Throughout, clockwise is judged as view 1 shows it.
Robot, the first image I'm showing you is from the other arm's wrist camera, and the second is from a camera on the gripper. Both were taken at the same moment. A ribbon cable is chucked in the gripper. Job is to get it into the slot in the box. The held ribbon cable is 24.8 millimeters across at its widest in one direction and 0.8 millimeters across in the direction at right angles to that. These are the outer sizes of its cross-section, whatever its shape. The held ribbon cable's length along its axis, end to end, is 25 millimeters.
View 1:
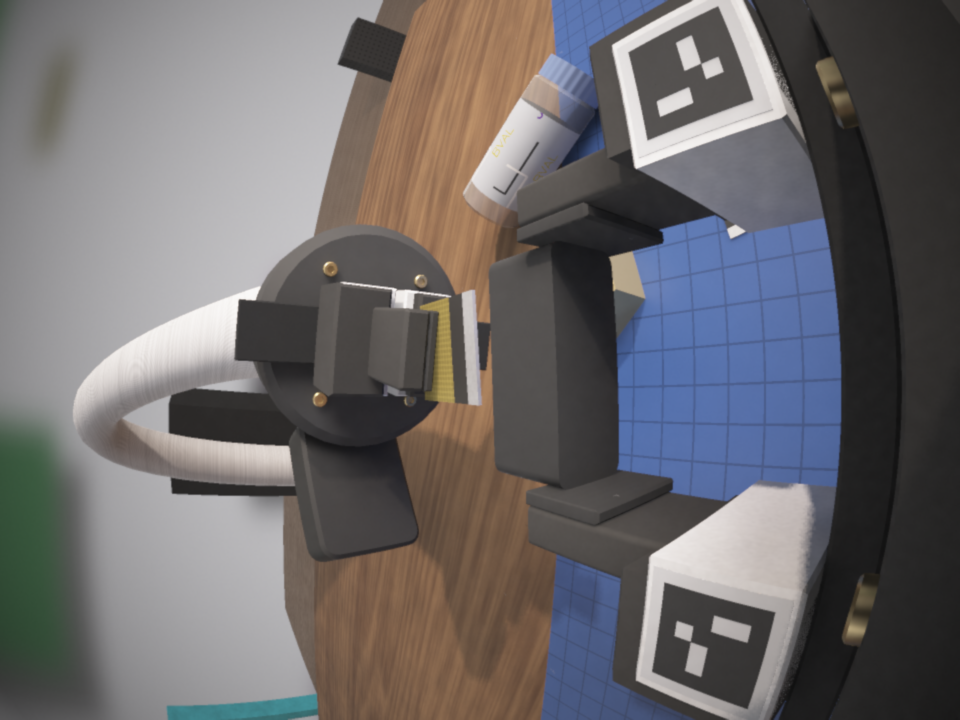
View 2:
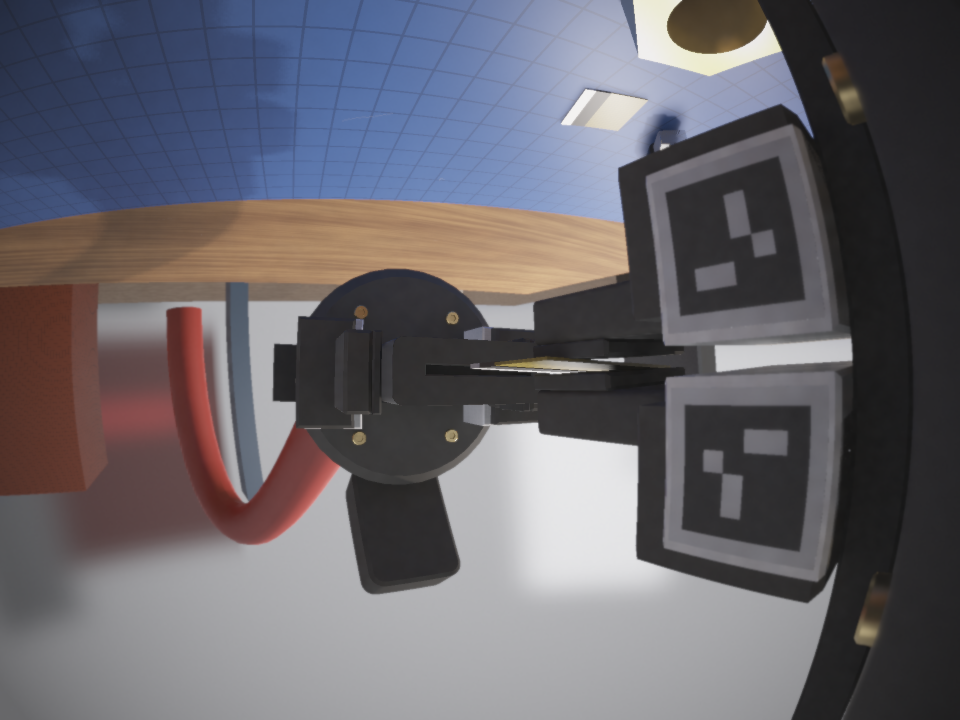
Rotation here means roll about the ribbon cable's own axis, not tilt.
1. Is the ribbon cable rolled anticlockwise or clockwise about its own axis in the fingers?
anticlockwise

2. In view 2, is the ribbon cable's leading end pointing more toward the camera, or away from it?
away

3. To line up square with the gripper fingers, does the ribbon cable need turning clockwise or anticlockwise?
clockwise
